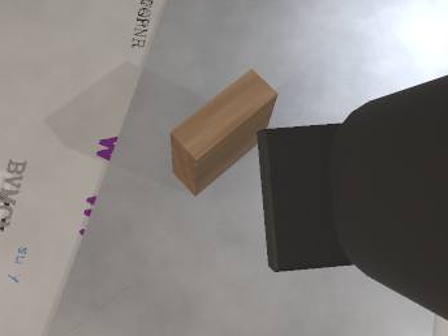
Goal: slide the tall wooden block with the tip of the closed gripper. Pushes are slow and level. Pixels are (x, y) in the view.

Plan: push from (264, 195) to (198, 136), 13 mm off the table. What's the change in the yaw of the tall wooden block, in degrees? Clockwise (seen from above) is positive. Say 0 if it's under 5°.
41
